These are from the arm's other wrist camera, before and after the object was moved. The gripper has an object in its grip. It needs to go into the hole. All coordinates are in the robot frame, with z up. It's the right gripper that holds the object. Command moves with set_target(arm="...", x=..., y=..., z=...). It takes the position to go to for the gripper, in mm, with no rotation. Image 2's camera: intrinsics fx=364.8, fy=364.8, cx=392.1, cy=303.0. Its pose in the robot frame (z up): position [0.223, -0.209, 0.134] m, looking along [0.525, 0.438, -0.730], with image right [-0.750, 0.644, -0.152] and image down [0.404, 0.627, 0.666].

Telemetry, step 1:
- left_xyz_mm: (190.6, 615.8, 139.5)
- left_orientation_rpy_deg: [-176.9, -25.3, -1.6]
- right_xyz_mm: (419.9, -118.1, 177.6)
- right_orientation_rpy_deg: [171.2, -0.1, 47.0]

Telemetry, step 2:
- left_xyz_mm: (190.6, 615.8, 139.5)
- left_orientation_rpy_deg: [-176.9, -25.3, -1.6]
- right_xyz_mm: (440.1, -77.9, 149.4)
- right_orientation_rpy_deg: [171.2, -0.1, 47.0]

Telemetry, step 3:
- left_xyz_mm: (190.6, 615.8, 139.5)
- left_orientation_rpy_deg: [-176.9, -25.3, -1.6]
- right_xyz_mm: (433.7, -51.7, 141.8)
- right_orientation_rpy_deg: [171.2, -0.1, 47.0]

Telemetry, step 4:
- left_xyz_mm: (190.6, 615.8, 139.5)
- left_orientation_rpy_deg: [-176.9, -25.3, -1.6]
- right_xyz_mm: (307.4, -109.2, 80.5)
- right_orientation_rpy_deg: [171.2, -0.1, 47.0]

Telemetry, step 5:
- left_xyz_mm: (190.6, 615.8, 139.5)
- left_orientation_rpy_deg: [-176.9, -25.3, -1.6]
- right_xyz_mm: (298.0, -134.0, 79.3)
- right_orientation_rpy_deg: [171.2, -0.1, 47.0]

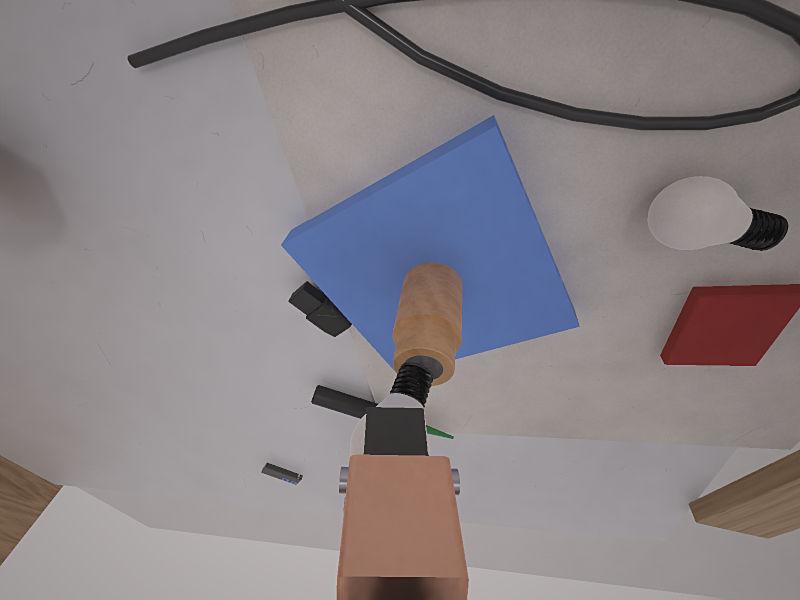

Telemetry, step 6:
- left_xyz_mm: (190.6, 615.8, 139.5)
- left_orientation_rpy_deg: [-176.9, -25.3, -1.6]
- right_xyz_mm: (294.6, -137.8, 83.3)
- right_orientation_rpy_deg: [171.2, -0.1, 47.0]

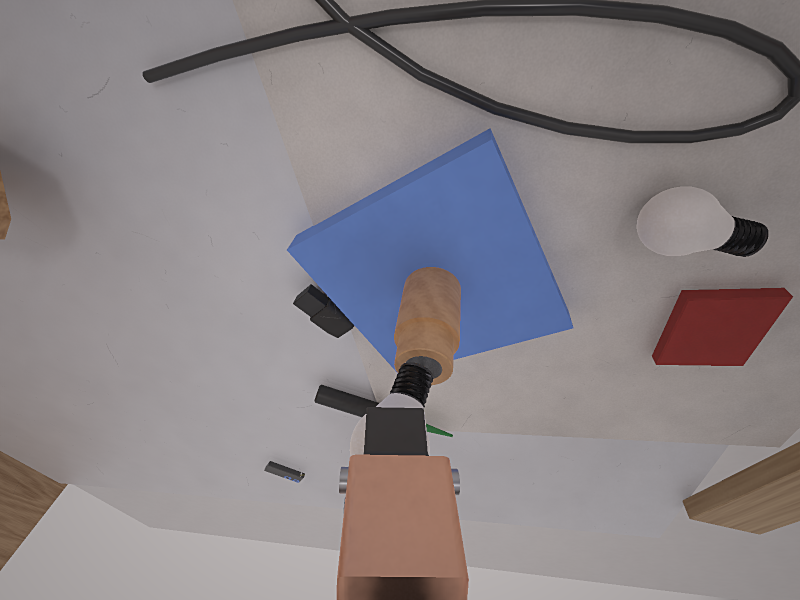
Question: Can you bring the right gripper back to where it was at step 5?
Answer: set_target(arm="right", x=298.0, y=-134.0, z=79.3)
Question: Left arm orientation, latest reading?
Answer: [-176.9, -25.3, -1.6]
